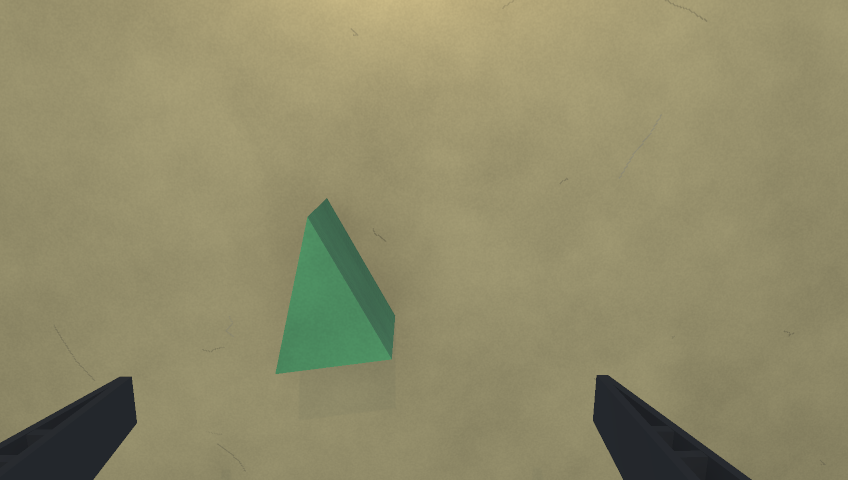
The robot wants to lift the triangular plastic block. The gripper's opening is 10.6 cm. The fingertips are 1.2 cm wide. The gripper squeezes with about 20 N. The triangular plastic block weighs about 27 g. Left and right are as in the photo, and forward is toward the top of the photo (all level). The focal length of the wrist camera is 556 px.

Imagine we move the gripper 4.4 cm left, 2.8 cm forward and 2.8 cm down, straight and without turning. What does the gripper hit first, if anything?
Nothing

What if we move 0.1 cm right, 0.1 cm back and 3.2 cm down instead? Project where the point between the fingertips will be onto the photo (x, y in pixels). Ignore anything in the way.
(379, 346)

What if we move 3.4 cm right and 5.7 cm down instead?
(481, 312)

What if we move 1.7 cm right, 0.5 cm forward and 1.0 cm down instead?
(439, 357)

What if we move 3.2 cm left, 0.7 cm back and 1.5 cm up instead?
(204, 468)
